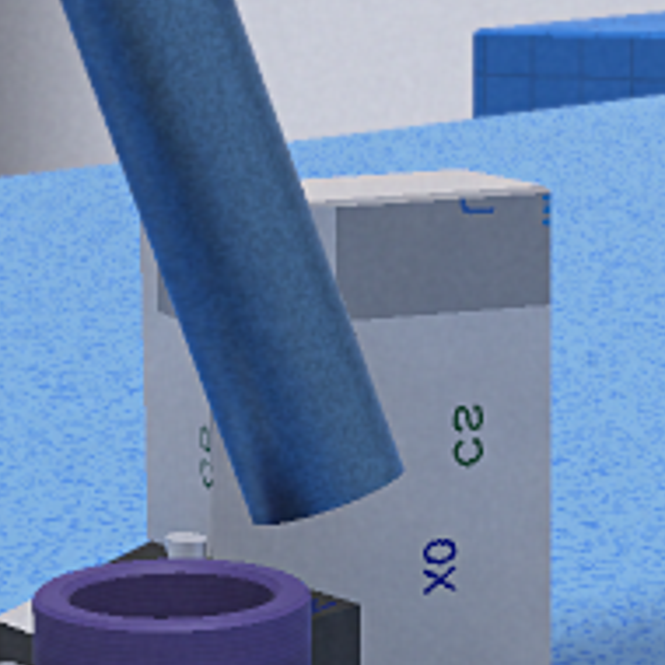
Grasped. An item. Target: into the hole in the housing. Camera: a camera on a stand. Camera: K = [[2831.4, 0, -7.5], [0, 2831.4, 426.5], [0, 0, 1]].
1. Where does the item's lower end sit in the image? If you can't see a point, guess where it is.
(328, 494)

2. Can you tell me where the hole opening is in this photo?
(170, 590)

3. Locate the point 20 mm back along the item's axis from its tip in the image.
(238, 248)

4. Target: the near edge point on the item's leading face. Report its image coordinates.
(329, 510)

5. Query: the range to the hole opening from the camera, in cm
20.6 cm

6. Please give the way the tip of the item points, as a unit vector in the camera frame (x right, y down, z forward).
[0.35, 0.93, 0.13]

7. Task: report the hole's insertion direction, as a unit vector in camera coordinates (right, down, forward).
[0.04, 0.98, 0.19]

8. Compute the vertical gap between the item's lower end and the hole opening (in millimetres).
4.3

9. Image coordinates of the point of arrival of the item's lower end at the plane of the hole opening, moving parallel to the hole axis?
(328, 549)

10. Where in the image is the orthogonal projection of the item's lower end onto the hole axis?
(169, 532)

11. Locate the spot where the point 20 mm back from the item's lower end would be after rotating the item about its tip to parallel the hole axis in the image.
(324, 233)

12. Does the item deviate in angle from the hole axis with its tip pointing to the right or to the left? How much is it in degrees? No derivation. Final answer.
19° right

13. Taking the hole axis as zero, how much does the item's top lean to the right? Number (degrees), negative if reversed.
-19

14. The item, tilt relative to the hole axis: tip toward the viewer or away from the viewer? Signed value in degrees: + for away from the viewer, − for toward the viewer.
-1

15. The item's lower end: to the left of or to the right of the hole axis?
Right

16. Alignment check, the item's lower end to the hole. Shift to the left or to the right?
Left

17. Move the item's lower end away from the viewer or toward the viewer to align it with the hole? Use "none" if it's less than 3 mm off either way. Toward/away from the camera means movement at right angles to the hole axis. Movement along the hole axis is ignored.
Toward

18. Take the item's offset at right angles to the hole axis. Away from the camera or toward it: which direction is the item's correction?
Toward the camera.
